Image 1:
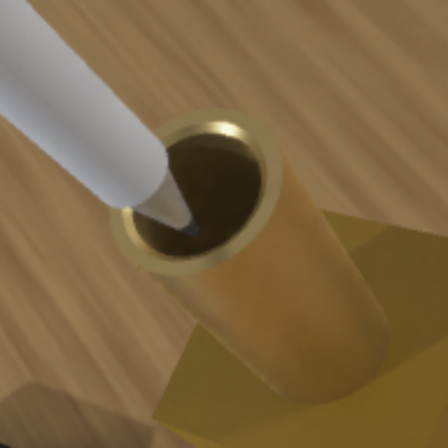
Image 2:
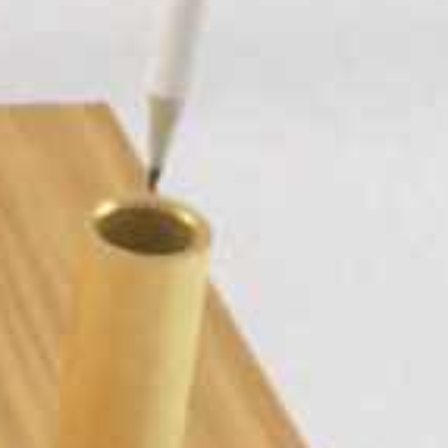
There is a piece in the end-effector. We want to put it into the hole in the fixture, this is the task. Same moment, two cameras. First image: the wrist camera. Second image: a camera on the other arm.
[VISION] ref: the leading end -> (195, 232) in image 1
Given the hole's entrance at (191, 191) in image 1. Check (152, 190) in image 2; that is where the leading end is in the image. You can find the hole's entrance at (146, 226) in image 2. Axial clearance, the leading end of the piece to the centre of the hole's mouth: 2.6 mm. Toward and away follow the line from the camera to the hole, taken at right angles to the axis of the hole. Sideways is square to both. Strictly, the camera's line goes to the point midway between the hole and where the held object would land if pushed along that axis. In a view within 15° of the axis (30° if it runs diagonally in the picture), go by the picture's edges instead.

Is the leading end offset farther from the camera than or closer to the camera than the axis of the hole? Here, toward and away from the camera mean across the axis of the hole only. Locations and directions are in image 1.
Closer
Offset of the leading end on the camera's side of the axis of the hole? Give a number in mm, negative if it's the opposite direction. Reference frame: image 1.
6.0
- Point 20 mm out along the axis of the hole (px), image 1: (125, 113)
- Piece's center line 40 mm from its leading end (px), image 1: (21, 67)
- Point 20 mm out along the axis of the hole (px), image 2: (162, 108)
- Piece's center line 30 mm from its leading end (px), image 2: (184, 12)
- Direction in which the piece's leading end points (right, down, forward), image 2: [-0.14, 0.89, 0.44]
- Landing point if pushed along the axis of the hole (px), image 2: (149, 205)
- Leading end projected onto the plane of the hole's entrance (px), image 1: (203, 240)
